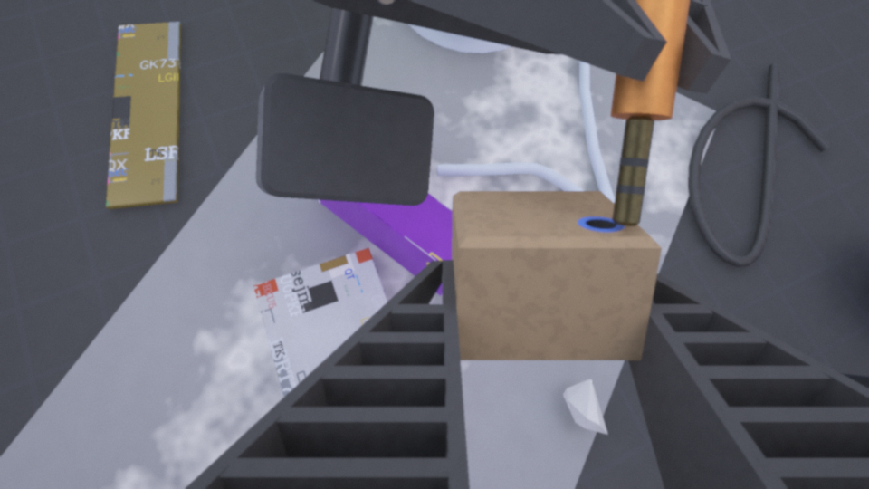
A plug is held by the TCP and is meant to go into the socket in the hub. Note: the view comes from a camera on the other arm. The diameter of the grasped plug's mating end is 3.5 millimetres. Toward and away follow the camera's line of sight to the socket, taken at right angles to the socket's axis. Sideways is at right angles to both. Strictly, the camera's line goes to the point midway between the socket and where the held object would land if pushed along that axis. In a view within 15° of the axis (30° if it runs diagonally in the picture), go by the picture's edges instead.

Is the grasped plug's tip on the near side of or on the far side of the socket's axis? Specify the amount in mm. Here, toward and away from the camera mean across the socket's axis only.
Near side, 1.6 mm
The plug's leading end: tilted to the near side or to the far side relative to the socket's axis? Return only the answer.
Near side
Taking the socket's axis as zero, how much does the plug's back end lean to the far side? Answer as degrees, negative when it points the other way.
15
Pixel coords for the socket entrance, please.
(600, 224)
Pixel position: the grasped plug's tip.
(625, 225)
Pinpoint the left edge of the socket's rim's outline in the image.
(585, 222)
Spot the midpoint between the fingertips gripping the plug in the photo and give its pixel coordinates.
(677, 67)
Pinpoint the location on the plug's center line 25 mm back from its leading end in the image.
(653, 27)
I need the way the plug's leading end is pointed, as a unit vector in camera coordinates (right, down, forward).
[-0.09, 0.99, 0.14]
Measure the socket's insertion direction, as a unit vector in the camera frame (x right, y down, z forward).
[0.00, 0.93, 0.38]
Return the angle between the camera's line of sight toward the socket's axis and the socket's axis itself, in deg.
71 deg
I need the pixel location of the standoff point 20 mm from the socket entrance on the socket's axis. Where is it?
(621, 70)
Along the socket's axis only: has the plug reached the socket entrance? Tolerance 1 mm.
Yes
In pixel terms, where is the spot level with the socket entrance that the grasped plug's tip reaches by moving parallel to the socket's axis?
(624, 230)
